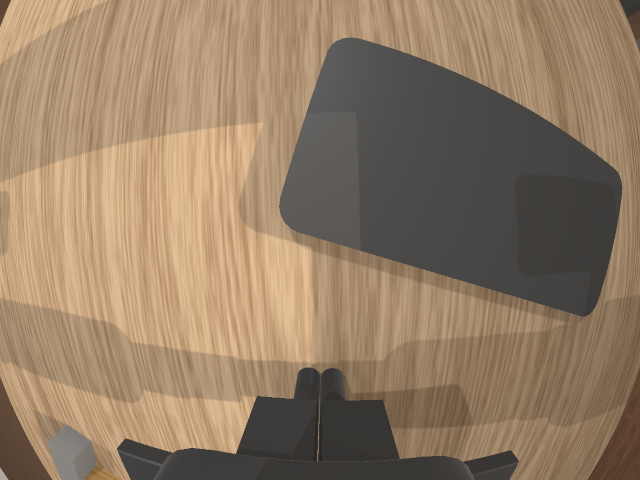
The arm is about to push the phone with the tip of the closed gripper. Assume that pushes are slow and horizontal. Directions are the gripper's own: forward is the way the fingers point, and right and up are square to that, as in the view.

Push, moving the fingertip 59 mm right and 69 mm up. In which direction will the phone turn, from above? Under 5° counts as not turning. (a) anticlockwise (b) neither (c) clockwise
b

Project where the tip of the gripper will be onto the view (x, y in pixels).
(473, 224)
